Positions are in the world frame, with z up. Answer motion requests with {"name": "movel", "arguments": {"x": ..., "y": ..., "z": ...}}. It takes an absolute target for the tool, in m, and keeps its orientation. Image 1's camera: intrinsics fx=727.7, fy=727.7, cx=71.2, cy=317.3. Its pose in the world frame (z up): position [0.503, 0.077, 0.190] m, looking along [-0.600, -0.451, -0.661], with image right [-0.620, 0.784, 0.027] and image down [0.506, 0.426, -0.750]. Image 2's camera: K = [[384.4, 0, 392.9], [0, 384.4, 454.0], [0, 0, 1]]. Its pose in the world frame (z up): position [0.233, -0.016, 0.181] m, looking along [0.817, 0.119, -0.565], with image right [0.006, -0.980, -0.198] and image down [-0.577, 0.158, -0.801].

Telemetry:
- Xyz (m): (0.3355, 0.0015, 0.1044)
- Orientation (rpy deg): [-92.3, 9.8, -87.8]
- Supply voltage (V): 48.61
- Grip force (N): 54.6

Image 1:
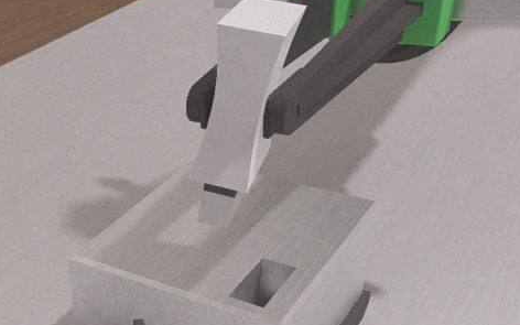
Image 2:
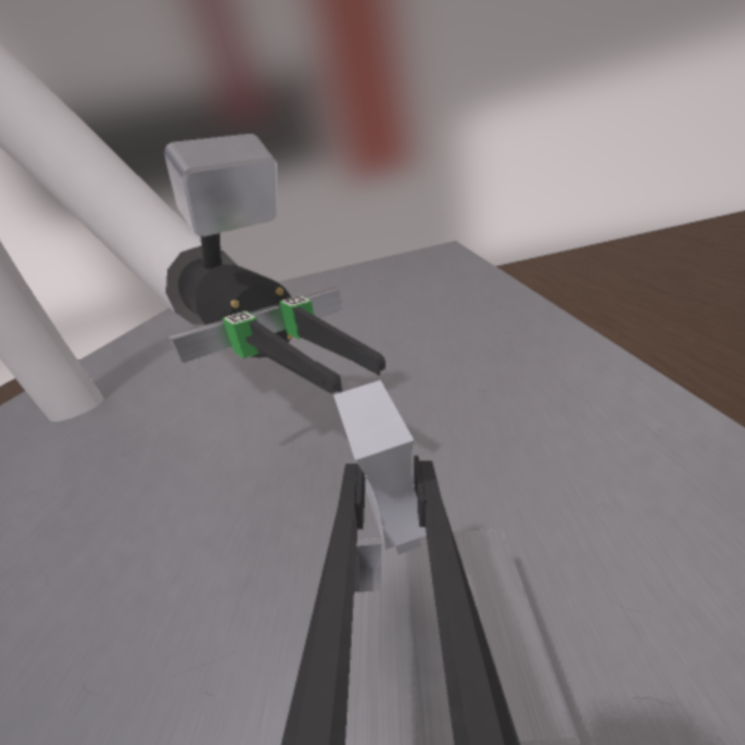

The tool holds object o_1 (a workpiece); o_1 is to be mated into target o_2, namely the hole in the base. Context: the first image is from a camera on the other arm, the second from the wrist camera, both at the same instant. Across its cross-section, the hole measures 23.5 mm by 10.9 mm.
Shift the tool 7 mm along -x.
{"name": "movel", "arguments": {"x": 0.3285, "y": 0.0015, "z": 0.1044}}

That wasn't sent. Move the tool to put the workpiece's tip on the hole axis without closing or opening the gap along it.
{"name": "movel", "arguments": {"x": 0.3350, "y": 0.0164, "z": 0.1063}}
